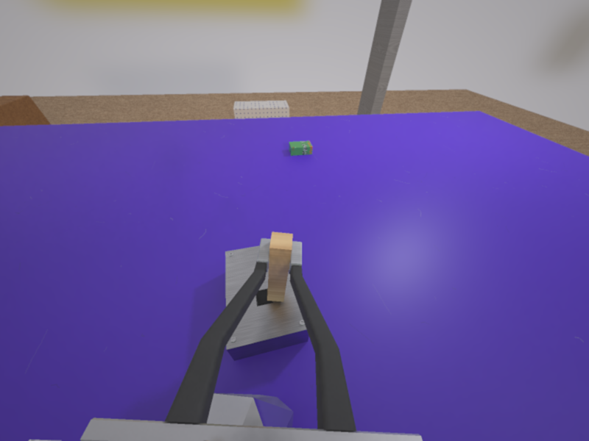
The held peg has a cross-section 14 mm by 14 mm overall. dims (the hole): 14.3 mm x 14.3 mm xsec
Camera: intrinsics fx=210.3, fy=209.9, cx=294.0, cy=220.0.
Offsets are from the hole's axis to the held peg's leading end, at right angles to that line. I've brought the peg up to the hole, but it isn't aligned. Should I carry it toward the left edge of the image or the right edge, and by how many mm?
The left edge, 10.7 mm
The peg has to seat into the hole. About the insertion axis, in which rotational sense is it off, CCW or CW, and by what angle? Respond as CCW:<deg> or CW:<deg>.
CW:15
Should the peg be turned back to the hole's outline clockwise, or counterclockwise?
counterclockwise
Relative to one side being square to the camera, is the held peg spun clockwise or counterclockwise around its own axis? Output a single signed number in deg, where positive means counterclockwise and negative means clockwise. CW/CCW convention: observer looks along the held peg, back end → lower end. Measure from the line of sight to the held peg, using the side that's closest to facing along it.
0
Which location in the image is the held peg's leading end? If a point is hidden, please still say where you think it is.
(276, 293)
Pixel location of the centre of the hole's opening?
(264, 296)
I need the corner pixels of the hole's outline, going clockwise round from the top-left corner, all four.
(255, 291), (271, 287), (273, 302), (256, 306)
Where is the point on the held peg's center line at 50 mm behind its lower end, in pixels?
(279, 258)
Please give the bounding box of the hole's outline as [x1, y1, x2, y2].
[255, 287, 273, 306]
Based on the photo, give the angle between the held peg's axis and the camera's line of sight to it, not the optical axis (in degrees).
28 degrees
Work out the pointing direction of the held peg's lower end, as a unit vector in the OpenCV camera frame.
[-0.11, 0.73, 0.67]
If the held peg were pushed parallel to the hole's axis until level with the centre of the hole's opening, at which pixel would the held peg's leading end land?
(276, 295)
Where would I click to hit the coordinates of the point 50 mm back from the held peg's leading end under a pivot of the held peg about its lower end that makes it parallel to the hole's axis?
(273, 259)
